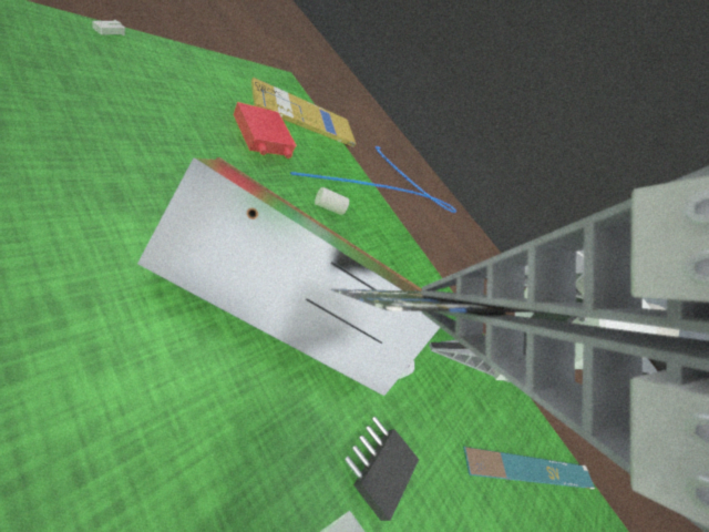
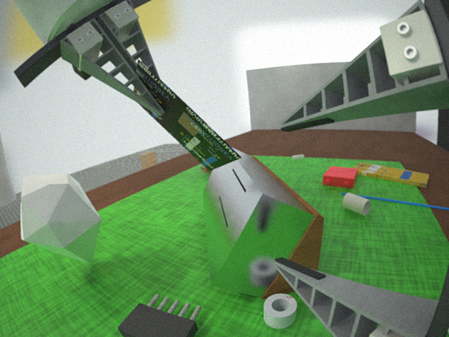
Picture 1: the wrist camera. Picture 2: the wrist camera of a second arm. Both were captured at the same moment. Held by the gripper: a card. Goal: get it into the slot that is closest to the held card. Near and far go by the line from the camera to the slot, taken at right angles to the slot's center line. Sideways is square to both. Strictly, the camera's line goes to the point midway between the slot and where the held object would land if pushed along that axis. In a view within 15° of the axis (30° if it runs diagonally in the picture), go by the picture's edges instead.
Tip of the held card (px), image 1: x=380, y=290
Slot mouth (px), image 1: x=370, y=287
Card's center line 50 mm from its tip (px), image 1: x=423, y=298
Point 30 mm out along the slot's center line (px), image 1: x=379, y=309
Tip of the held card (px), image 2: x=223, y=165
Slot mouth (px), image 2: x=238, y=178
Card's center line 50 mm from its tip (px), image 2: x=170, y=115
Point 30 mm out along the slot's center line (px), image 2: x=199, y=162
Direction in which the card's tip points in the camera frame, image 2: [0.71, 0.67, 0.20]
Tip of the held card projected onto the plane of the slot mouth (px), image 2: x=241, y=173
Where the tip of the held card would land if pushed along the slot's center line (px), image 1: x=376, y=281
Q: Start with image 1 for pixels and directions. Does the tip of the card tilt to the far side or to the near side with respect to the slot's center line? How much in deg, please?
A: Far side, 14 degrees
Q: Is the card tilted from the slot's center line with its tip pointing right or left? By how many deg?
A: Left, 15 degrees
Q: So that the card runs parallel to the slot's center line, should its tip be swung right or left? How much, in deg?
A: Right, 15 degrees
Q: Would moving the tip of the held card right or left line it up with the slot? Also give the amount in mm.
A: Left, 4.5 mm
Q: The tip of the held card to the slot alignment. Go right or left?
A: Left
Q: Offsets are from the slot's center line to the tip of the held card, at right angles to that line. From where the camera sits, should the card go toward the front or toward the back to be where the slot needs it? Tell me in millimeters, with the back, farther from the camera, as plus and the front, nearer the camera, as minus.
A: +1.8 mm
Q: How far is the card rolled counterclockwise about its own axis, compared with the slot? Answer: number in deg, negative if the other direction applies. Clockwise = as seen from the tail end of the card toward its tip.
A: 29
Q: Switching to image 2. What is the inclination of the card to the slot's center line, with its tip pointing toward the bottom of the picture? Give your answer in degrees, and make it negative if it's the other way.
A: 20
